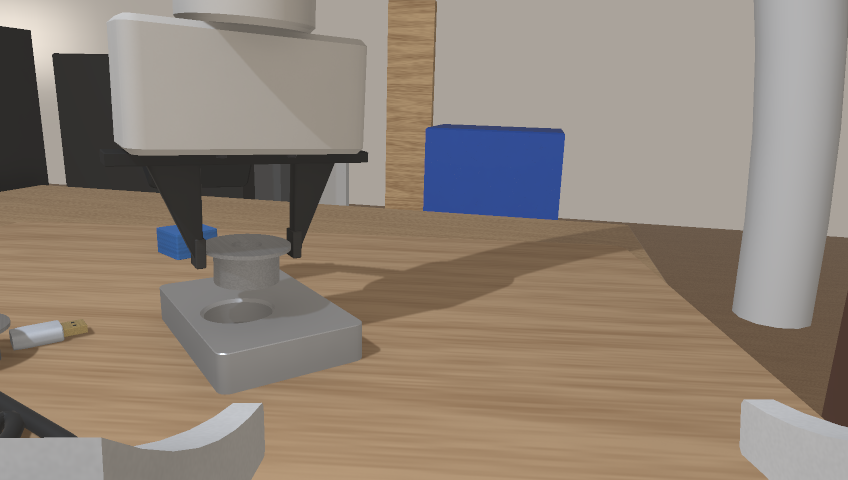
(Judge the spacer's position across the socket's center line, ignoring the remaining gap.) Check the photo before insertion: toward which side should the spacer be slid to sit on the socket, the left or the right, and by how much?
The left, 5.1 mm

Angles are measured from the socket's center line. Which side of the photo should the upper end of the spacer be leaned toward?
The left.

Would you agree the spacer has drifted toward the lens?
Yes
